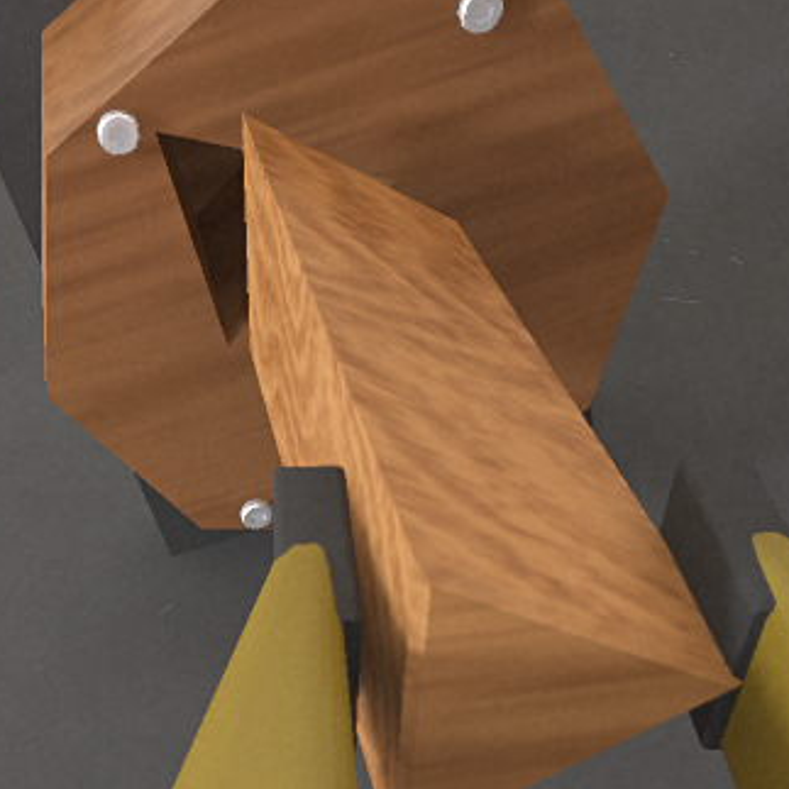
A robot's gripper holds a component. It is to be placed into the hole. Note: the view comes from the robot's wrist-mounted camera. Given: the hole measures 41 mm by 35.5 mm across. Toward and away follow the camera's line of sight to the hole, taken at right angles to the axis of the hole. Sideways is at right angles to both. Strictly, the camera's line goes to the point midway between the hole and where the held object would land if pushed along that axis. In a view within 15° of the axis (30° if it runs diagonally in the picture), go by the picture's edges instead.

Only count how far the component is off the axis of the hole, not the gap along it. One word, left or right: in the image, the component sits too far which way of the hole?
right

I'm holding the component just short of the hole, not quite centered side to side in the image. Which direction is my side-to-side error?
Rightward.

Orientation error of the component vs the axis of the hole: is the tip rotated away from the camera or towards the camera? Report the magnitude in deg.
away, 2°

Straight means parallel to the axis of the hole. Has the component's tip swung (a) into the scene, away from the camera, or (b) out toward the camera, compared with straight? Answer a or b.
a

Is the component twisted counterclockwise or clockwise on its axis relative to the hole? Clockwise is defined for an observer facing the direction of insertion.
clockwise

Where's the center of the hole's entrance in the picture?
[260, 224]

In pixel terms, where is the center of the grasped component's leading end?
[316, 231]

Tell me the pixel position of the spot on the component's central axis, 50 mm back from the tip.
[385, 393]

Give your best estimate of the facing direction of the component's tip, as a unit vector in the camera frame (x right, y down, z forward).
[-0.15, -0.66, 0.74]

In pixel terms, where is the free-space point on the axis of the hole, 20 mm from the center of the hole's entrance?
[280, 282]

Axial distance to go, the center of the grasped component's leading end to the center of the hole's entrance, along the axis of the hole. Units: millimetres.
8.2 mm

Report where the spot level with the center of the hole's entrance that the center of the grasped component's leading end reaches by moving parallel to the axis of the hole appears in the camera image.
[307, 208]

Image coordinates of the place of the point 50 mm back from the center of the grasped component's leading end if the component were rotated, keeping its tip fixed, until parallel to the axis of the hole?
[386, 403]
